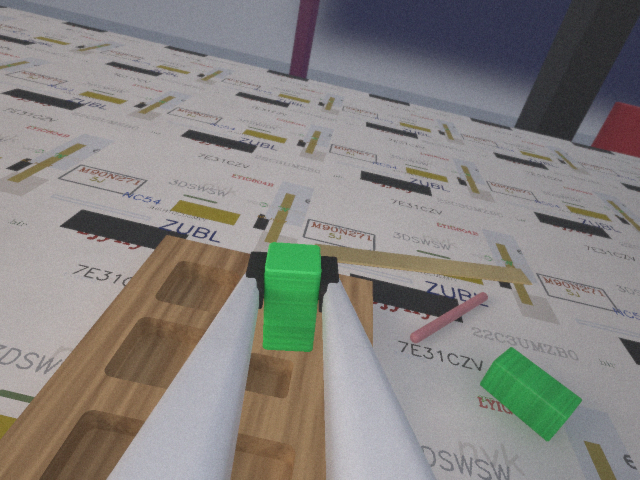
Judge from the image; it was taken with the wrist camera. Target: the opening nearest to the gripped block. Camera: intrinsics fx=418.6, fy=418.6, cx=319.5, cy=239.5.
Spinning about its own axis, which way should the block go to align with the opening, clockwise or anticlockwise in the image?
It should go clockwise.
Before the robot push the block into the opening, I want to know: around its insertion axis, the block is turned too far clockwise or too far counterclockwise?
Too far counterclockwise
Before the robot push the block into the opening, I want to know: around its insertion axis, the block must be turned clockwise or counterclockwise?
Clockwise
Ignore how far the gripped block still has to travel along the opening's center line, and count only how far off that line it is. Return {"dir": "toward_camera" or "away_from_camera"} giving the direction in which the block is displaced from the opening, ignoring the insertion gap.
{"dir": "away_from_camera"}
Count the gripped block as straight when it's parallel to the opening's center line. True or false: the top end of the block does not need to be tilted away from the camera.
True
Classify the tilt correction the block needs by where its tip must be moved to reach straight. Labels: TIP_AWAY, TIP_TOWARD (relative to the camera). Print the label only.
TIP_AWAY
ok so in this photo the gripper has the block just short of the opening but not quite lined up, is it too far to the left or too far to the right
too far to the right
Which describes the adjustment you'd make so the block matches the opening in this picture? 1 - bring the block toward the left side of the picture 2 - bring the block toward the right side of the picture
1
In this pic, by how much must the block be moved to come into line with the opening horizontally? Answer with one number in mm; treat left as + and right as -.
+4 mm
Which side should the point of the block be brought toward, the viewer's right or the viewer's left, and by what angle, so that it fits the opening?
The viewer's left, 6°
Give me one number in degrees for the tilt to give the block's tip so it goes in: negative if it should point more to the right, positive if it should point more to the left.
+6°
